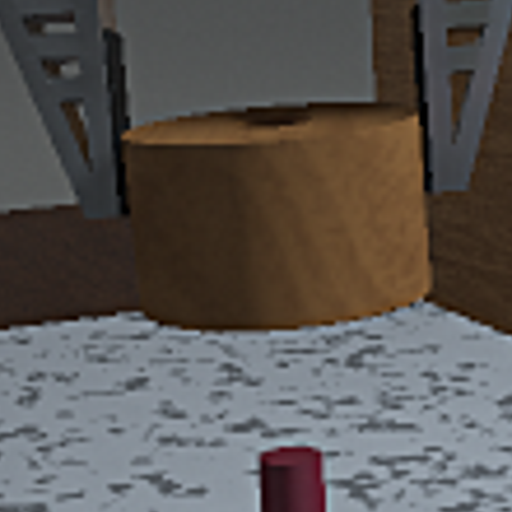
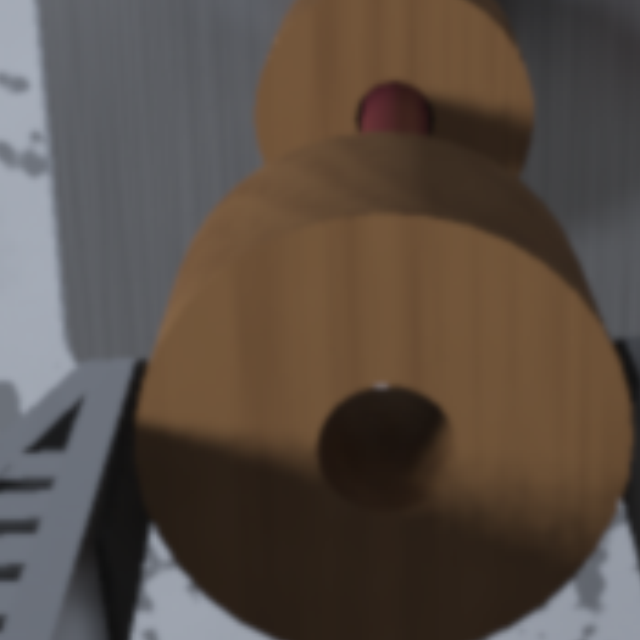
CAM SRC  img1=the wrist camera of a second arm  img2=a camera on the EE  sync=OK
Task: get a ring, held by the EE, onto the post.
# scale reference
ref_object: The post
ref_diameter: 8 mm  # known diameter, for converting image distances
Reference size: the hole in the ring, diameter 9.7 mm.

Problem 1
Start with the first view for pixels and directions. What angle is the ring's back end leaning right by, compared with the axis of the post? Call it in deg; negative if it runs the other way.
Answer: -2

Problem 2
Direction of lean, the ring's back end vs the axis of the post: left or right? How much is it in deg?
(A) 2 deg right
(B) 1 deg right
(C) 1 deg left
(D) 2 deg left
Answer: D
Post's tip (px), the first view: (290, 455)
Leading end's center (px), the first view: (285, 298)
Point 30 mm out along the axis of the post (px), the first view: (277, 210)
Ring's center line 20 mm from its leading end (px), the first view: (271, 130)
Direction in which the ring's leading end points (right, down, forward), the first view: [0.08, 0.96, 0.27]
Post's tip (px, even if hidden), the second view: (390, 250)
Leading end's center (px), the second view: (382, 333)
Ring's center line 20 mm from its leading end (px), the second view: (386, 443)
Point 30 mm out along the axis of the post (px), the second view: (386, 384)
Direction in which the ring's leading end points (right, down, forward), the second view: [-0.08, -0.32, 0.94]
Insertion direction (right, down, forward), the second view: [-0.05, -0.32, 0.95]
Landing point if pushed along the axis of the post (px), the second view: (385, 253)
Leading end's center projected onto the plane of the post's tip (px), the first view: (294, 454)
